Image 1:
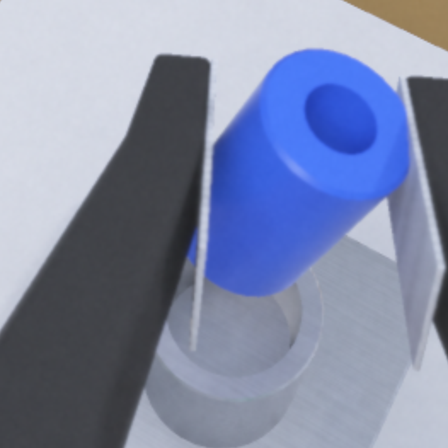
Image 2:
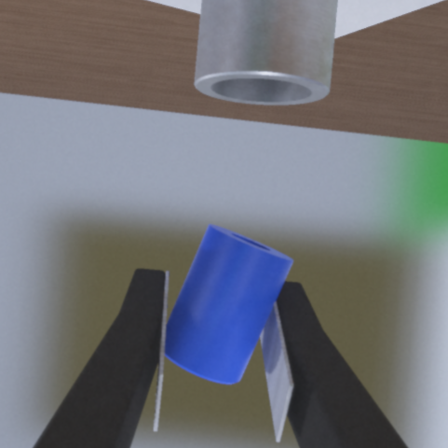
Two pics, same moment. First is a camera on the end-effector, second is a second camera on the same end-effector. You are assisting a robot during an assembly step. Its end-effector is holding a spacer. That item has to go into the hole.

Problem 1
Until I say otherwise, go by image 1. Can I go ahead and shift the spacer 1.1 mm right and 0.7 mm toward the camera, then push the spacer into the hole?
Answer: Not yet. Tilt the spacer's back end 16° left and 9° toward the camera, pivoting on its leading end. Then make that move, and slide it straight in.
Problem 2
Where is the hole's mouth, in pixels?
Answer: (233, 307)
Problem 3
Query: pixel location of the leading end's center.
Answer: (244, 225)
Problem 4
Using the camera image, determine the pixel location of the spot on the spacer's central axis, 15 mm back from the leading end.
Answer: (290, 174)
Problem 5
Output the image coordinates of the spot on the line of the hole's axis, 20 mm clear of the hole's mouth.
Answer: (243, 263)
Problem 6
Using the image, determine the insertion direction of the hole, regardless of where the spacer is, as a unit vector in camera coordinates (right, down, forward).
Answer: [-0.05, 0.54, 0.84]
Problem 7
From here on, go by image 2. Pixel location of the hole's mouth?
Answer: (260, 91)
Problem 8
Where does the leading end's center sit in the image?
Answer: (250, 242)
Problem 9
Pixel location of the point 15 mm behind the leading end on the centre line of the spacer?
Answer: (223, 304)
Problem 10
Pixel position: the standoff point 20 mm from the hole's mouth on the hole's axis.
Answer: (252, 184)
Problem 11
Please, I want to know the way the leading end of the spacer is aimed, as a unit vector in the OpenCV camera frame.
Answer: [0.38, -0.92, -0.12]
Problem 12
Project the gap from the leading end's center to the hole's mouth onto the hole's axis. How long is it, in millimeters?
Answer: 32.3 mm
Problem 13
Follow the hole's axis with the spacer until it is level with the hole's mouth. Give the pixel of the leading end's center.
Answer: (264, 92)
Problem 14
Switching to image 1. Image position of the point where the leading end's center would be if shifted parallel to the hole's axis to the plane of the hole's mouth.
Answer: (228, 300)
